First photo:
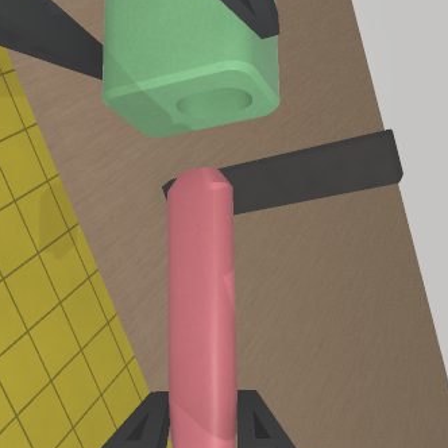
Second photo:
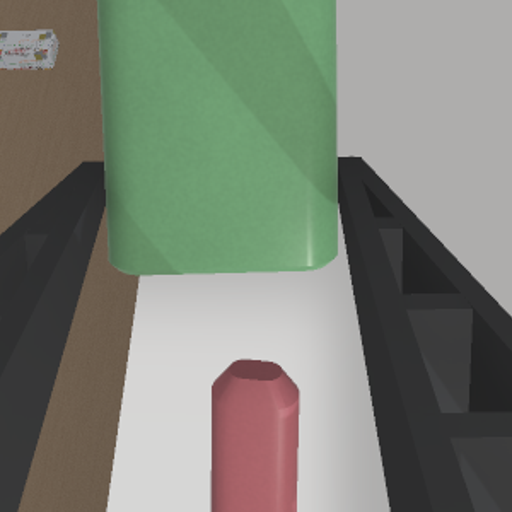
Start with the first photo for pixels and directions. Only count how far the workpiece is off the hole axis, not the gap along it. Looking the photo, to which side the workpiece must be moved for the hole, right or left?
Right
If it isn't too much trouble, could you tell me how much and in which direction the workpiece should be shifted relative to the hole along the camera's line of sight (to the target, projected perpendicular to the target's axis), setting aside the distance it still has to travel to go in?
6.5 mm away from the camera
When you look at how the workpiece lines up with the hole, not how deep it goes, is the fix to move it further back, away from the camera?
Yes
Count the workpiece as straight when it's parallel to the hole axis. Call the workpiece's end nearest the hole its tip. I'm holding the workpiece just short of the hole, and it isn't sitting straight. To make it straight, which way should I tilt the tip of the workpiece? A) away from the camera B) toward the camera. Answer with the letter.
A
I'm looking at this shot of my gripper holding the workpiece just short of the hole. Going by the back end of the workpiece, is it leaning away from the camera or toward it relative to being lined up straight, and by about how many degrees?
Away from the camera, 5°
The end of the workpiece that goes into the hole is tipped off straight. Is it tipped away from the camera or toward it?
toward
